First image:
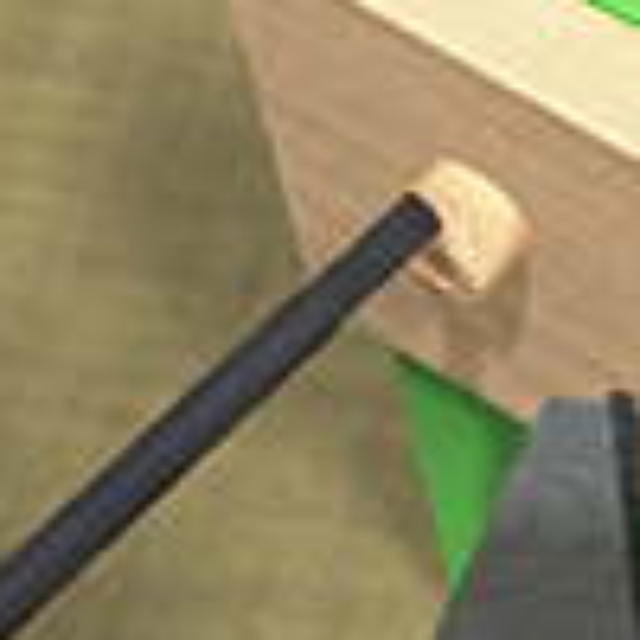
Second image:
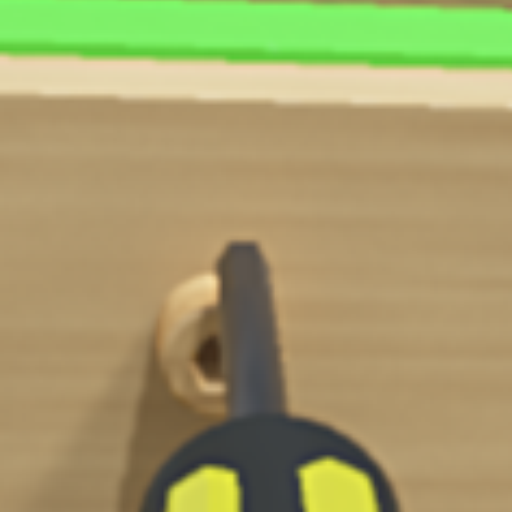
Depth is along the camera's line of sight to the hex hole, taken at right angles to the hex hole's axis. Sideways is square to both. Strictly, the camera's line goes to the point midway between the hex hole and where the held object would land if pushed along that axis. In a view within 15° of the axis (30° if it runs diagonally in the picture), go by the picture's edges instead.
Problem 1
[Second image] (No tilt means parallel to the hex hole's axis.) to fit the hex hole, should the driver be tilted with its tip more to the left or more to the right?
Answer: left

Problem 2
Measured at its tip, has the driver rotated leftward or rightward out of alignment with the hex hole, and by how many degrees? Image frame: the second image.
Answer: Rightward, 3°

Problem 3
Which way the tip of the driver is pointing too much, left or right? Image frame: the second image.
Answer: It points too much to the right.

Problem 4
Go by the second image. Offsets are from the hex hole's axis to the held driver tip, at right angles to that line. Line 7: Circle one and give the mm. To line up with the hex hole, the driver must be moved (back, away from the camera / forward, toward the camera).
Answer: Back, away from the camera, 7 mm

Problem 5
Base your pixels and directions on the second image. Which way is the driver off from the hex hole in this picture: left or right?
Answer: right

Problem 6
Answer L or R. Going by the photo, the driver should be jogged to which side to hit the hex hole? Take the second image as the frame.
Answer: L

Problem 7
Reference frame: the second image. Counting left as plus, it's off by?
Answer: -3 mm

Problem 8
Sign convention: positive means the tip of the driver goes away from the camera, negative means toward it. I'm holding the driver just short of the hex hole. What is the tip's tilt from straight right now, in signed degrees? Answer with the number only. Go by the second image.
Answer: 4

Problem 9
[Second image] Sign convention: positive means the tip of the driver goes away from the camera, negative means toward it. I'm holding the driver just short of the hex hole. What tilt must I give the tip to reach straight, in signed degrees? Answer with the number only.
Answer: -4
